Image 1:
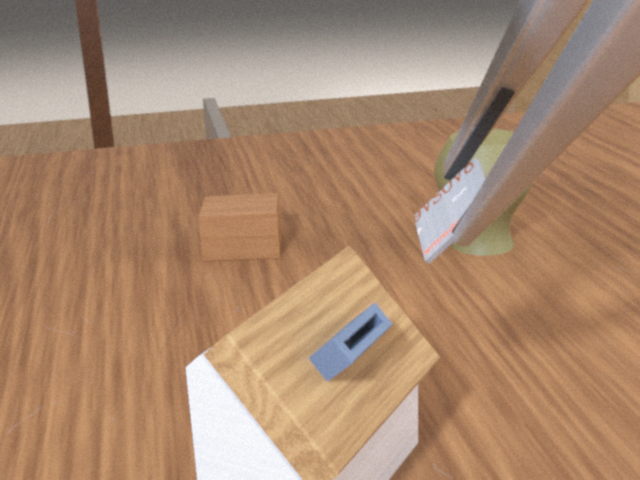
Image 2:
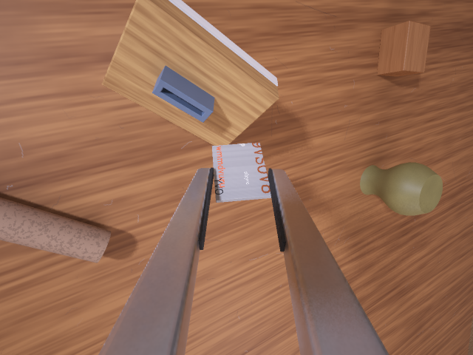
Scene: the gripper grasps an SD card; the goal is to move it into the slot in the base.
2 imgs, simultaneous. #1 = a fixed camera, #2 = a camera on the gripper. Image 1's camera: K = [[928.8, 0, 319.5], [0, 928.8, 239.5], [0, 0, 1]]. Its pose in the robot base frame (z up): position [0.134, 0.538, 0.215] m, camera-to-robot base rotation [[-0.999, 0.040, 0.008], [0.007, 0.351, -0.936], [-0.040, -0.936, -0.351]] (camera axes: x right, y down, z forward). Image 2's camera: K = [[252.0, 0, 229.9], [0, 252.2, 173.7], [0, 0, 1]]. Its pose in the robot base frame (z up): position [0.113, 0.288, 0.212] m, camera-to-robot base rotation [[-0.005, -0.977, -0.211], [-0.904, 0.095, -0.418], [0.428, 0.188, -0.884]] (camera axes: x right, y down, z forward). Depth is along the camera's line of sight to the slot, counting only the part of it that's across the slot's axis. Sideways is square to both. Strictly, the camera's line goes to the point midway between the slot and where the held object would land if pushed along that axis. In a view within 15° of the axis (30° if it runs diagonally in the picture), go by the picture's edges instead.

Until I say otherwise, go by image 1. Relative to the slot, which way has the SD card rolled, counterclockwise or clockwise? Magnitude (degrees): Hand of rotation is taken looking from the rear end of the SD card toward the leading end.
Counterclockwise, 38°

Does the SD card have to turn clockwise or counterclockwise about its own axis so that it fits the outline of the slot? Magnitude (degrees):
Clockwise, 38°

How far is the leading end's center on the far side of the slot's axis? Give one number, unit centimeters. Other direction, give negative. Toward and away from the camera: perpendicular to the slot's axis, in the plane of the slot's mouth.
2.7

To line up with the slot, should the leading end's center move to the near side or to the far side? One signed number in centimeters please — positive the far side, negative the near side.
-2.7

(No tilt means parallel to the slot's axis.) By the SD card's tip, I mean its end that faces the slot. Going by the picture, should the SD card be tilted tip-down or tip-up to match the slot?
tip-up

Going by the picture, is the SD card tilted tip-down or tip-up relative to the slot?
tip-down

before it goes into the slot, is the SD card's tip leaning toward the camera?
yes

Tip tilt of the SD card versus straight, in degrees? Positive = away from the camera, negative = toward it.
-6°
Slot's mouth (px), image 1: (364, 331)
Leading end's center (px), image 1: (421, 239)
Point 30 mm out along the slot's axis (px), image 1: (423, 286)
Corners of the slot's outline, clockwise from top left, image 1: (344, 342), (377, 313), (383, 320), (351, 350)
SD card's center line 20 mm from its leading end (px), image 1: (460, 203)
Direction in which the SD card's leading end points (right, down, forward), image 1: [-0.61, 0.62, 0.49]
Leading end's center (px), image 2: (235, 145)
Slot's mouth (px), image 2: (183, 103)
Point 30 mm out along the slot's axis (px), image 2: (174, 142)
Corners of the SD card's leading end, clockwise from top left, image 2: (211, 145), (259, 142), (259, 145), (212, 148)
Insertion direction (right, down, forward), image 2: [0.03, -0.78, 0.62]
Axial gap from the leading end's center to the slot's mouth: 2.4 cm
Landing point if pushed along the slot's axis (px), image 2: (236, 114)
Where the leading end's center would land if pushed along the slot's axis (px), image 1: (376, 275)
